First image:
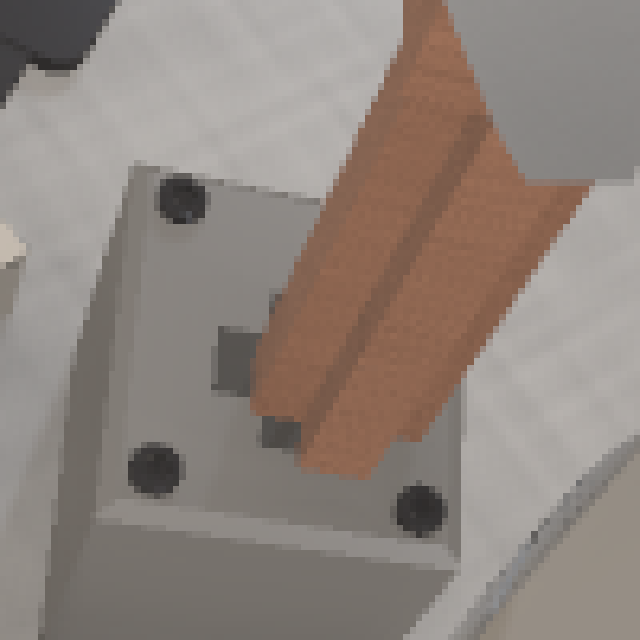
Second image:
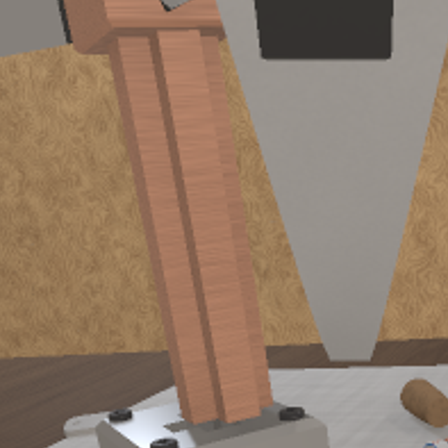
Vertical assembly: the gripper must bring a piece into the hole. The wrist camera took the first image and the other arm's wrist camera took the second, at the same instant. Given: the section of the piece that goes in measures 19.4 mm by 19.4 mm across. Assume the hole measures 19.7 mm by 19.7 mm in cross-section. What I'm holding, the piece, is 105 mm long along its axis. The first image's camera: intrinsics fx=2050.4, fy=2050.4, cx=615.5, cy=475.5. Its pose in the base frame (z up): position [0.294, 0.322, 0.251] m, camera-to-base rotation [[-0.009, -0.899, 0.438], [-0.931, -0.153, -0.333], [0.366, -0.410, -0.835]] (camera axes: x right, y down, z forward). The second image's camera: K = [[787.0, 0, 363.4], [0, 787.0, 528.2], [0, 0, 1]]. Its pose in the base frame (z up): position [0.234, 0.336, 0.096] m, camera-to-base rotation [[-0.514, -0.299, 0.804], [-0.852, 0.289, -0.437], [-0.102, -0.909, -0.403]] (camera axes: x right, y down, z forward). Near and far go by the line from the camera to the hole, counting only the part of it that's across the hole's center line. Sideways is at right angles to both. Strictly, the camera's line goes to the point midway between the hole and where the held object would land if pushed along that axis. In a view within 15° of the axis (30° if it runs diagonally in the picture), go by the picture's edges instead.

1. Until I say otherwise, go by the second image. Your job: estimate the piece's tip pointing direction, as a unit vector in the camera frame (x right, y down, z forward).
[0.10, 0.91, 0.40]
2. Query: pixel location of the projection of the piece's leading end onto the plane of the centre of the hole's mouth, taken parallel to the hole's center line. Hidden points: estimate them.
(229, 417)
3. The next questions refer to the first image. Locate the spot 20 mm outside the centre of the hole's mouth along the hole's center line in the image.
(347, 287)
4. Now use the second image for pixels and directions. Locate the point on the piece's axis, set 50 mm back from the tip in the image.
(185, 172)
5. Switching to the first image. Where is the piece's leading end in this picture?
(337, 396)
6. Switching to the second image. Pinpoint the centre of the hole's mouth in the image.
(208, 419)
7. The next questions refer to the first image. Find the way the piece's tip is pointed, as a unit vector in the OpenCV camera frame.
[-0.37, 0.41, 0.84]
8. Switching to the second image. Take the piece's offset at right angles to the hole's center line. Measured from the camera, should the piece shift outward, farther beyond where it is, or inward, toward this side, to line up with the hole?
Outward
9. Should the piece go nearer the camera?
No
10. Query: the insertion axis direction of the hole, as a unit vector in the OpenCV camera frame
[0.10, 0.91, 0.40]
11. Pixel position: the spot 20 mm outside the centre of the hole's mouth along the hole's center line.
(192, 331)
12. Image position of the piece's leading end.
(228, 411)
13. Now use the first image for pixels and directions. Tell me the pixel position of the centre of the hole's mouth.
(302, 373)
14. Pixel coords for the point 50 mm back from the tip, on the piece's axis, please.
(475, 154)
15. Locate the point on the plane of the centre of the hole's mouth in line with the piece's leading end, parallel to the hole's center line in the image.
(334, 402)
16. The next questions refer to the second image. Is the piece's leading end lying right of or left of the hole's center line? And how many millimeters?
right, 4.6 mm
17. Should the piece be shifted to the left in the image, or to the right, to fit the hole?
It should be shifted to the left.
